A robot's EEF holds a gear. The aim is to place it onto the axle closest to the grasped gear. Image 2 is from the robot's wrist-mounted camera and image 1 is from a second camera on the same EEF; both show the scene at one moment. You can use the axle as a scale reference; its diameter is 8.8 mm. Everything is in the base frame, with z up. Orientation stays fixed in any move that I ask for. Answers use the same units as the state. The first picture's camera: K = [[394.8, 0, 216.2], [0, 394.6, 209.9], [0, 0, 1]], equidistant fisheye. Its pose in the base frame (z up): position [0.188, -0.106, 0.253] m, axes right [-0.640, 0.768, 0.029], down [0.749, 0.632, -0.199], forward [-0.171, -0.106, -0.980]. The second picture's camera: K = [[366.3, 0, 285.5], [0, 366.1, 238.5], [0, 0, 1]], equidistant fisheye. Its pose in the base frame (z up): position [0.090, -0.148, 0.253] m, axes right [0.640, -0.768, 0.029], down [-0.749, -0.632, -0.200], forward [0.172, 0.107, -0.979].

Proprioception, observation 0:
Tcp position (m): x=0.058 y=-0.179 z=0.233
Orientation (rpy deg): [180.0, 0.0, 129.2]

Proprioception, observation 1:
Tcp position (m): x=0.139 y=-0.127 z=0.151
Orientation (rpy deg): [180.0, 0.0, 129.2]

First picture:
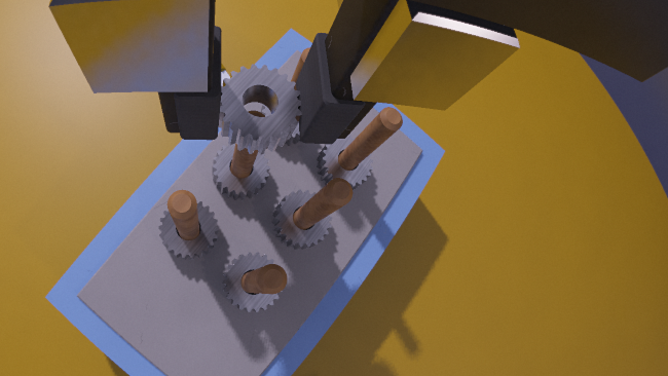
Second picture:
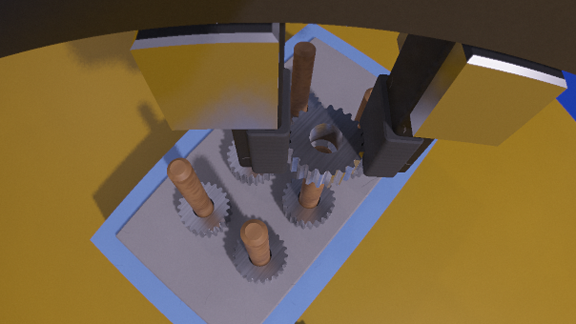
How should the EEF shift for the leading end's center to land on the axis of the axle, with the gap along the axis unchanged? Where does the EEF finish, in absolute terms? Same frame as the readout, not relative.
x=0.139 y=-0.127 z=0.151
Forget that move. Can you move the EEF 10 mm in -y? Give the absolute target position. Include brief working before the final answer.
Now at x=0.139 y=-0.127 z=0.151
Move by x=0.000 y=-0.010 z=0.000
x: 0.139 + 0.000 = 0.139
y: -0.127 - 0.010 = -0.137
z: 0.151 + 0.000 = 0.151
Answer: x=0.139 y=-0.137 z=0.151
